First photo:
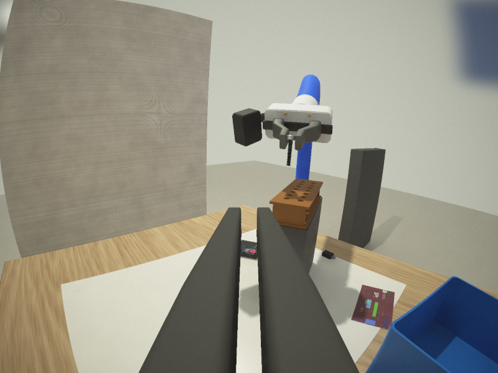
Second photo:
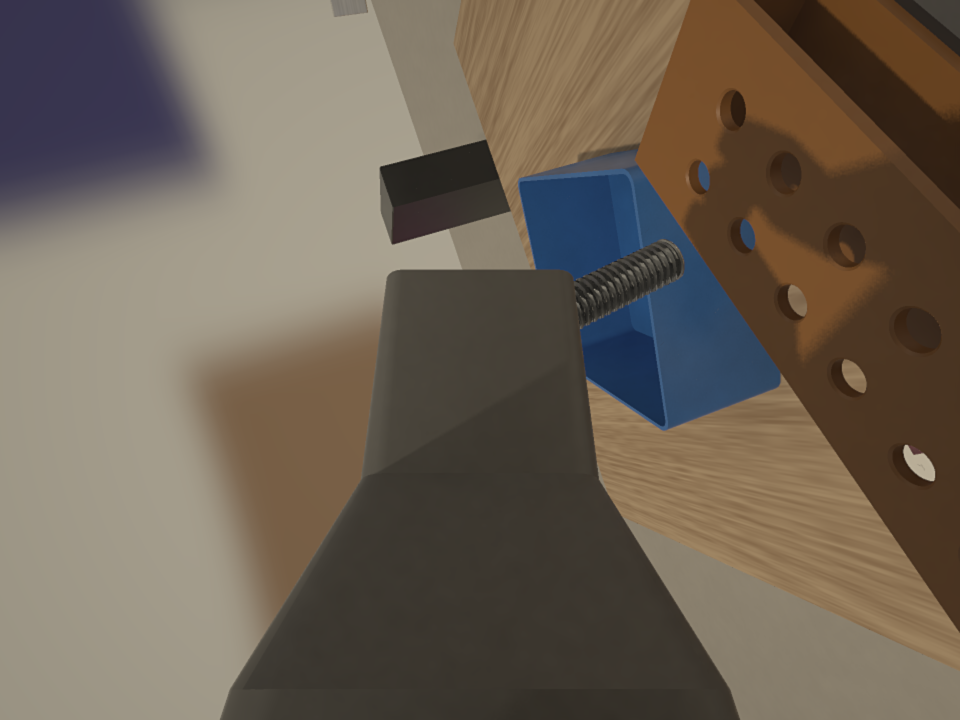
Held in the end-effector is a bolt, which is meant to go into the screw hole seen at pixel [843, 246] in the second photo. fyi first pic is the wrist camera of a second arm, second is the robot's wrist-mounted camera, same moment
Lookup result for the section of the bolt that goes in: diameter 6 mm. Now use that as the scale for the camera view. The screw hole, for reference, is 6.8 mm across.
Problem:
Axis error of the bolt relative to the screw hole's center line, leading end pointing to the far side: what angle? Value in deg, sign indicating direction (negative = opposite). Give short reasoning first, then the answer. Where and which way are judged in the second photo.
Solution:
If it were straight, the bolt would be seen about 59° from end-on
It's seen about 54° from end-on
Its back end leans 59 - 54 = 5° to the near side, so its leading end points to the far side
=> 5
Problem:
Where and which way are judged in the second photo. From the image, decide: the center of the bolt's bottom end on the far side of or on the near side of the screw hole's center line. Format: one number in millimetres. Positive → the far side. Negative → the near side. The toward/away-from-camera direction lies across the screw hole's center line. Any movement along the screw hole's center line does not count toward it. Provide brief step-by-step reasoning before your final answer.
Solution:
The second photo: leading end at (669, 259), screw hole at (843, 246)
The first photo: leading end at (288, 165), screw hole at (293, 191)
Let g be the gap along the axis, d the offset away from the second photo's camera, and s the offset downward in the second photo
s ≈ -6.0 mm
In the second photo it looks 18.4 mm out along the axis: 0.71 g + 0.7 d + 0.03 s = 18.4
In the first photo it looks 30.8 mm out along the axis: 0.97 g - 0.16 d + 0.2 s = 30.8
Solving: g = 32.0 mm, d = -5.9 mm
=> -5.9
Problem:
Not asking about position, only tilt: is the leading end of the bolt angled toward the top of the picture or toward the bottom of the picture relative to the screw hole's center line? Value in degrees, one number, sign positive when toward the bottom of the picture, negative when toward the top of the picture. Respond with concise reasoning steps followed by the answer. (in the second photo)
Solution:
Leading end at (669, 259)
10 mm back along its center line: (608, 289)
If it were straight, that would be at (602, 280)
The difference has a component of 10.2 px toward the bottom of the picture
At about 7.79 px/mm, that's 10.2 / 7.79 = 1.3 mm
Its back end leans asin(1.3 / 10) = 7° that way, so its leading end points toward the top of the picture
=> -7
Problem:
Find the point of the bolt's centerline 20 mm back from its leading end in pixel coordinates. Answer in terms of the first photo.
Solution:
(289, 149)
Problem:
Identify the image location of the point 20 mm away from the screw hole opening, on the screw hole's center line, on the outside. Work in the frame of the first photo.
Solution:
(294, 176)
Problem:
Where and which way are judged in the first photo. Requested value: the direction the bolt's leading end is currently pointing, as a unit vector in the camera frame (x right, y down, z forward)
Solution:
[-0.09, 0.99, 0.10]
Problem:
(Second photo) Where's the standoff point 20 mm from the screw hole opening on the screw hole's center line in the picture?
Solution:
(732, 284)
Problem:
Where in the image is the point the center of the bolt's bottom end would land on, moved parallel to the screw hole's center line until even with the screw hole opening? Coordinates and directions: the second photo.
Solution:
(866, 196)
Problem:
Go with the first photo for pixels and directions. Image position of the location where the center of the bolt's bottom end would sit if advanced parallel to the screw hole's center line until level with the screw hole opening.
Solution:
(286, 191)
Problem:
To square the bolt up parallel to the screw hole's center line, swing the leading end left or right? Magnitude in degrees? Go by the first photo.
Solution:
1 deg right
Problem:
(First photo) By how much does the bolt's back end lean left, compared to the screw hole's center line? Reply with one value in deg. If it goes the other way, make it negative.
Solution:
-1
